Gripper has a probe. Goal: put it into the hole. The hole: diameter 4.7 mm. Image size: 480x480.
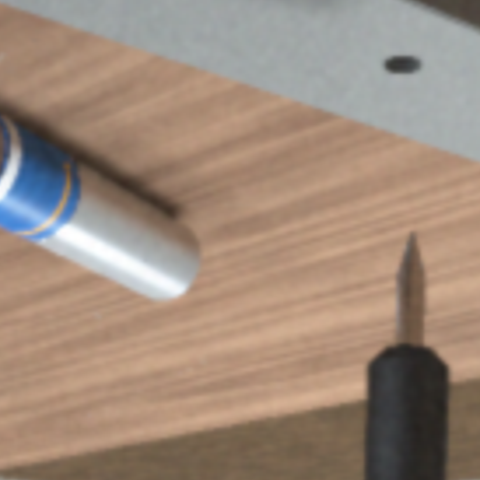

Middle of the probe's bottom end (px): (412, 231)
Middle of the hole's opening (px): (402, 65)
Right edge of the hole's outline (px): (422, 64)
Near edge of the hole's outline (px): (402, 55)
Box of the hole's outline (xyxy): [382, 55, 422, 74]
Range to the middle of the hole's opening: 16.5 cm
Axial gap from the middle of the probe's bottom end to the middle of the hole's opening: 20.8 mm
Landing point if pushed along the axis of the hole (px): (408, 61)

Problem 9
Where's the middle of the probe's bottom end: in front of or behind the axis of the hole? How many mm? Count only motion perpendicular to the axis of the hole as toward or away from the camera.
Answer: 0.9 mm in front

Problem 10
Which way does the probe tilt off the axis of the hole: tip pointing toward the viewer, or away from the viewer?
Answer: Toward

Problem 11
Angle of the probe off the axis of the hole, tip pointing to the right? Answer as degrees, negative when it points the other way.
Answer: 2.8

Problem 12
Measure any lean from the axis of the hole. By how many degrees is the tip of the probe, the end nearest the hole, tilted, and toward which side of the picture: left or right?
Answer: 2.8° to the right
